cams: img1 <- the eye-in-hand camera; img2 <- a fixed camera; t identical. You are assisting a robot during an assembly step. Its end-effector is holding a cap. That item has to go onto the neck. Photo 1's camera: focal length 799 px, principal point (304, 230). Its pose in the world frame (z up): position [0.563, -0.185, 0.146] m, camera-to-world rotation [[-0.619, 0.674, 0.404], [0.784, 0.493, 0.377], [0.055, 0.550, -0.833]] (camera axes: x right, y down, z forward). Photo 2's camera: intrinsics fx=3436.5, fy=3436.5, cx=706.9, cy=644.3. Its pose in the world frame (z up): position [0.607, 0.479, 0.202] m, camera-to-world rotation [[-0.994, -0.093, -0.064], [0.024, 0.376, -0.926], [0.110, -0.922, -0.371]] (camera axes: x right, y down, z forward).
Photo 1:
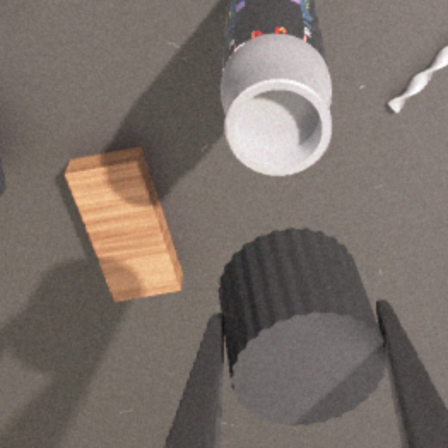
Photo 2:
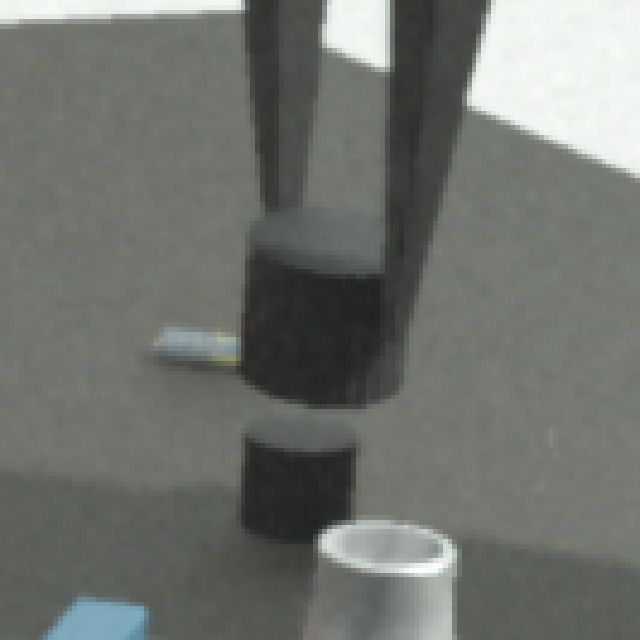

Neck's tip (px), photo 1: (278, 130)
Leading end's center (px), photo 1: (288, 284)
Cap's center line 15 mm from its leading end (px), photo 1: (300, 332)
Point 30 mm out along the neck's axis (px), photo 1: (282, 194)
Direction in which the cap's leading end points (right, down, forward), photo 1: [-0.18, -0.58, 0.79]
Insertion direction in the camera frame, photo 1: [-0.05, -0.55, 0.83]
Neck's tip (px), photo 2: (387, 545)
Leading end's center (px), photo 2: (320, 372)
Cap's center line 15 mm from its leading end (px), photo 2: (328, 297)
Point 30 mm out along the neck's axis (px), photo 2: (399, 394)
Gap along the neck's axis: 37 mm
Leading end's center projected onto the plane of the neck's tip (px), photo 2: (306, 561)
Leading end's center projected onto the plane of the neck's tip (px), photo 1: (283, 197)
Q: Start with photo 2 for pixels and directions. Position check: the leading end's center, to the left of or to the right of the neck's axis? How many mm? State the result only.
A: 15 mm left
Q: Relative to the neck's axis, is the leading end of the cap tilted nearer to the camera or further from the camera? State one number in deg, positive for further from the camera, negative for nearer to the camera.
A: 7
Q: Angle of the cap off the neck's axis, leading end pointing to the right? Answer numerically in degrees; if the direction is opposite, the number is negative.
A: -2
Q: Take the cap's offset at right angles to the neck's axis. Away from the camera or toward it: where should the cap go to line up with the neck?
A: Away from it
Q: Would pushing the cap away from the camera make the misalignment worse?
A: No
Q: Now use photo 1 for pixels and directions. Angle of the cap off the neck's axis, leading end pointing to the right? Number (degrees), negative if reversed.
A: -7
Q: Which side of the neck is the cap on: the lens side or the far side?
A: the far side
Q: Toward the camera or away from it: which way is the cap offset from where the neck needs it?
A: Away
